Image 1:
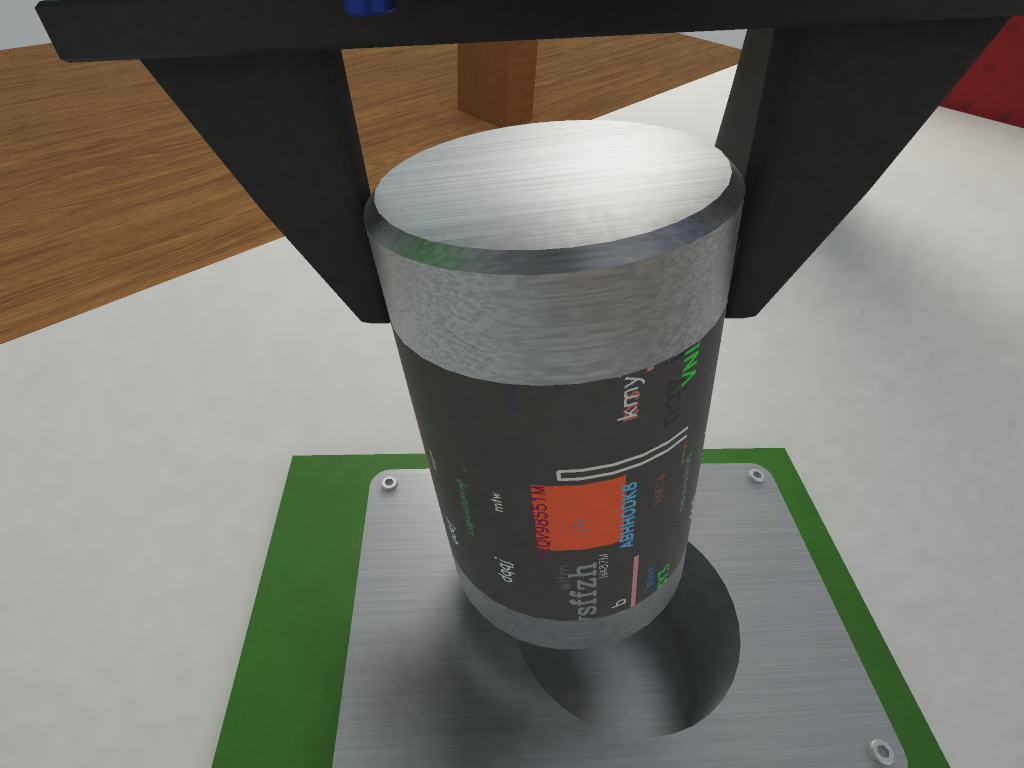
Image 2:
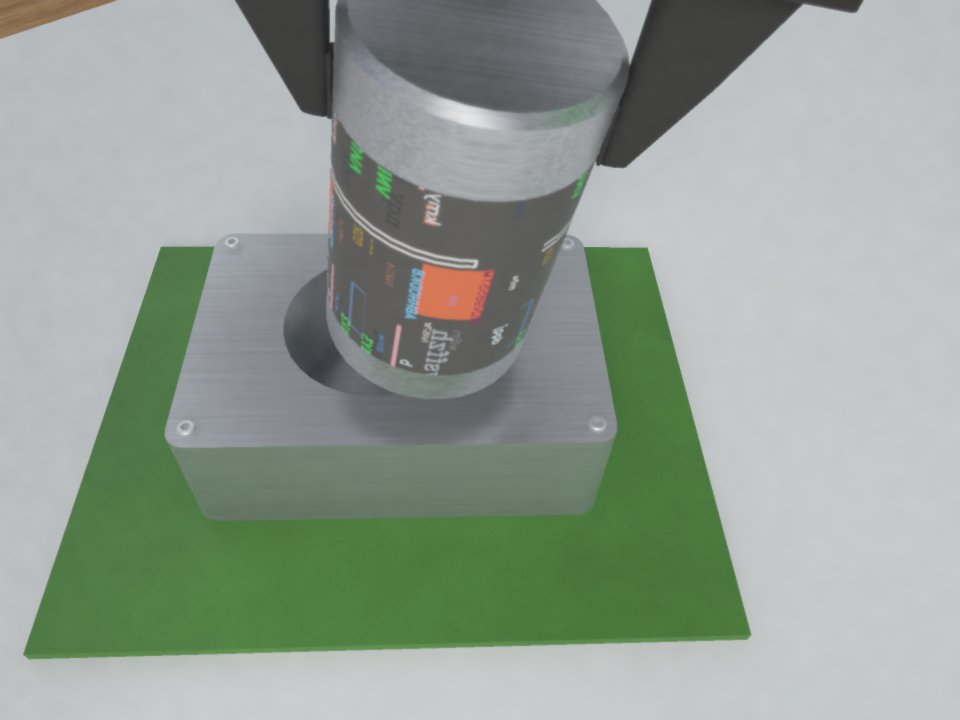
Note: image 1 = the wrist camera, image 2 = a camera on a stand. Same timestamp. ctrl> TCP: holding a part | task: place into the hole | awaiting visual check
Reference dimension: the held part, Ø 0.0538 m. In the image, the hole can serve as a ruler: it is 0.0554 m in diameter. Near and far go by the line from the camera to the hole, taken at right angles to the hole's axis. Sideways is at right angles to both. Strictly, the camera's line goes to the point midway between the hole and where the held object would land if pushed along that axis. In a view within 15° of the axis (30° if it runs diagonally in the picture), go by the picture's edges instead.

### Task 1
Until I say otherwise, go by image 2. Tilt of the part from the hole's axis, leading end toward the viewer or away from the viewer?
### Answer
away
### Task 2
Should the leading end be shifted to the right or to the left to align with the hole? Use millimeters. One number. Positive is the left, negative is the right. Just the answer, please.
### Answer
+13.4
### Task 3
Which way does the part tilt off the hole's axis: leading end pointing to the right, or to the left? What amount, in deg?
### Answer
8° left
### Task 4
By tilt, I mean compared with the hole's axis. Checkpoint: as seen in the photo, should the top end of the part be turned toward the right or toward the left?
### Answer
left
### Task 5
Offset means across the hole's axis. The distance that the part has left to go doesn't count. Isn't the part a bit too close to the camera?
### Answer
Yes
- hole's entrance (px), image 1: (624,608)
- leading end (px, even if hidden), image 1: (567,542)
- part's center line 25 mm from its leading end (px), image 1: (563,472)
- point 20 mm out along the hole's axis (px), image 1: (641,567)
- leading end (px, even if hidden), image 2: (426,318)
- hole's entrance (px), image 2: (379,320)
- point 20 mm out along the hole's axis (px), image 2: (374,271)
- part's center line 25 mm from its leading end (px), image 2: (439,257)
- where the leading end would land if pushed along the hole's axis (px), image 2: (427,348)
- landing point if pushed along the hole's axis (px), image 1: (561,569)
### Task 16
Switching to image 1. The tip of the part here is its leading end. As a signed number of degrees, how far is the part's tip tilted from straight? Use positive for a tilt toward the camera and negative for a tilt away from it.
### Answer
+2°
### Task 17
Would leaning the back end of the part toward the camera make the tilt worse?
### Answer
No
